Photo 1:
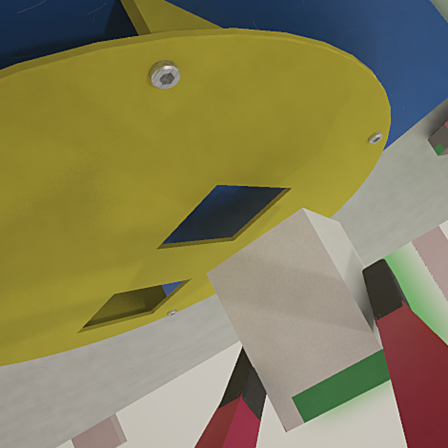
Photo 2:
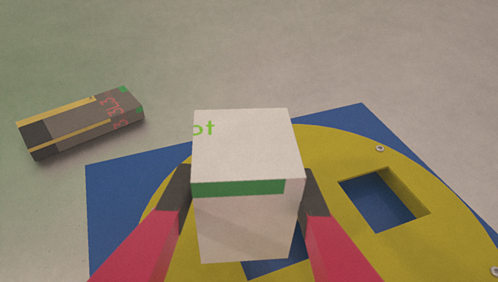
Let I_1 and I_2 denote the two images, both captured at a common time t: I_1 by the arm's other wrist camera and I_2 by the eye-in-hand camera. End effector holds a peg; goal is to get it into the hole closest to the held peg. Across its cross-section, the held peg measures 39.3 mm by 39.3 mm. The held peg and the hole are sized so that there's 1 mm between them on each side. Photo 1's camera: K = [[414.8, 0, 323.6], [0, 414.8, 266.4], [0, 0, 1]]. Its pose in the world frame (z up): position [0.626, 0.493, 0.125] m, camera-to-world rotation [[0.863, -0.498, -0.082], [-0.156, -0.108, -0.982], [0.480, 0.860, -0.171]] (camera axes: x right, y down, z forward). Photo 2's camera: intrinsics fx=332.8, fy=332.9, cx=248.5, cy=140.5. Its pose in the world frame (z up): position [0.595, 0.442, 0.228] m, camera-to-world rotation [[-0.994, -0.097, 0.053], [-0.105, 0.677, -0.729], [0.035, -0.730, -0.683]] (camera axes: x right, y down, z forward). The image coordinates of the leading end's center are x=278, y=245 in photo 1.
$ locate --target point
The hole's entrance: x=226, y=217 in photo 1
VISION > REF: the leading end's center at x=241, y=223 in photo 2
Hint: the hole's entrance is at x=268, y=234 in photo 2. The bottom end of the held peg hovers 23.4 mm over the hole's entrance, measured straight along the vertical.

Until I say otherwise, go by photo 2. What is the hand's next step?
Twist the peg 16 degrees counterclockwise, as seen from its rear end. Shift the peg 14.6 mm right and 9.8 mm farther from the camera. Then slide it straight in.

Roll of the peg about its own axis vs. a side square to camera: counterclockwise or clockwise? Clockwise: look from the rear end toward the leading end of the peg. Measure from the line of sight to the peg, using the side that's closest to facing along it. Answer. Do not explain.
Counterclockwise

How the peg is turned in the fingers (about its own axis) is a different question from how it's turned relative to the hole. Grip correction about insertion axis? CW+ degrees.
+6°

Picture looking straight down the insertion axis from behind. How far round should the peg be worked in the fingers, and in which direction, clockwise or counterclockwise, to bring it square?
6° clockwise
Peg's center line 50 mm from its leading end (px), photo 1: x=346, y=371
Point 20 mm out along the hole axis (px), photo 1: x=249, y=260
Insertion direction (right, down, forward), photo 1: [-0.48, -0.86, 0.17]
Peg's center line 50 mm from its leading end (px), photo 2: x=244, y=151
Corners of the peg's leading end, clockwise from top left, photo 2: x=202, y=193, x=275, y=190, x=287, y=258, x=201, y=263
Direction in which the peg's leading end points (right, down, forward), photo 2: [-0.03, 0.73, 0.68]
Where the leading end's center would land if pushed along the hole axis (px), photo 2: x=241, y=247
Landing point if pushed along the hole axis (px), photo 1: x=249, y=191
